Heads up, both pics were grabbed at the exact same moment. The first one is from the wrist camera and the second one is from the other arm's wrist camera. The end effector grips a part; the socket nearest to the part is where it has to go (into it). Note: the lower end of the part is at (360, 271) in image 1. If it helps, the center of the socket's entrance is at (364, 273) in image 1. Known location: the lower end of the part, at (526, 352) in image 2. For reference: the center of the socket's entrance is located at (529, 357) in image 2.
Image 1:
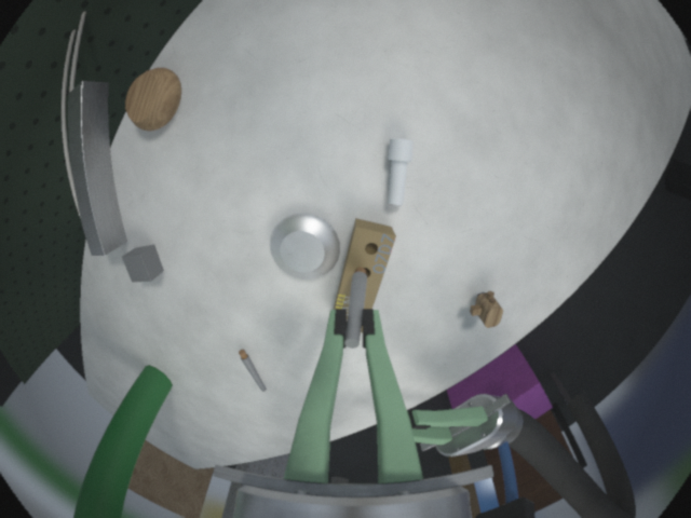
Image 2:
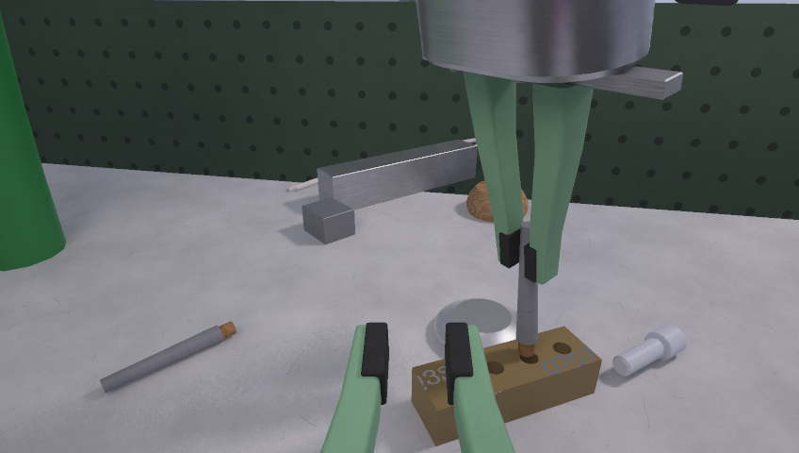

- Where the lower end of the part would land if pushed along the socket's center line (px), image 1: (360, 271)
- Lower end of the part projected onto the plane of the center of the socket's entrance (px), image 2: (526, 353)
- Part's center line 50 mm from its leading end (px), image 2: (528, 270)
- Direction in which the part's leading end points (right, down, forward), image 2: [0.09, 0.91, 0.40]
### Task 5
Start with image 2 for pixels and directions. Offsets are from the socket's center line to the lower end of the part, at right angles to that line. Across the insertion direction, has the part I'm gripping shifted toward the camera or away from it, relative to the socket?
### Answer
It has shifted away from the camera.
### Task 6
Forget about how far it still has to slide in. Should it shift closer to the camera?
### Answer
Yes
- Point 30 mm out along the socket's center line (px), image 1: (366, 293)
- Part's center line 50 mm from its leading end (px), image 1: (355, 313)
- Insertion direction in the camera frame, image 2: [0.00, 0.90, 0.43]
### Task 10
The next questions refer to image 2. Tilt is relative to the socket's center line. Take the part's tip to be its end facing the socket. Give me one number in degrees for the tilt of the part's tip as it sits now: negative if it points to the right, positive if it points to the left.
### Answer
-6°
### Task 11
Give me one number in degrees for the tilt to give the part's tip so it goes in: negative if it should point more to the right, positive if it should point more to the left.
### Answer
+6°
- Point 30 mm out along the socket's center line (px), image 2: (536, 311)
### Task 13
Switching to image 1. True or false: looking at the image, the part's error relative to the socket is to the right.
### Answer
False
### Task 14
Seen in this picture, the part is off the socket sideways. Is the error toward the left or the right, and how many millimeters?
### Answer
Toward the left, 3 mm
